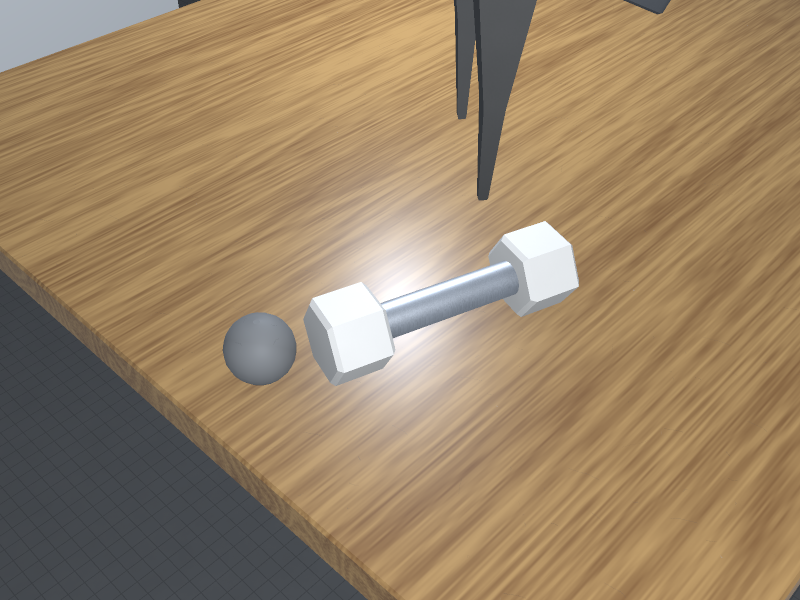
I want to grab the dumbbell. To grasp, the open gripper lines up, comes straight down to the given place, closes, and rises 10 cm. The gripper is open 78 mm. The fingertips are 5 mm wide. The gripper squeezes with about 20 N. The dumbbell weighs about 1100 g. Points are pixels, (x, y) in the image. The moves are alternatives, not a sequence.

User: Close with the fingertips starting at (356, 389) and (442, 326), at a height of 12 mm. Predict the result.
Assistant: A finger hits the dumbbell on the way in.

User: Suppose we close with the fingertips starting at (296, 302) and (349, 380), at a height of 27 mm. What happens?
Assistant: It slips out of the fingers as they lift.
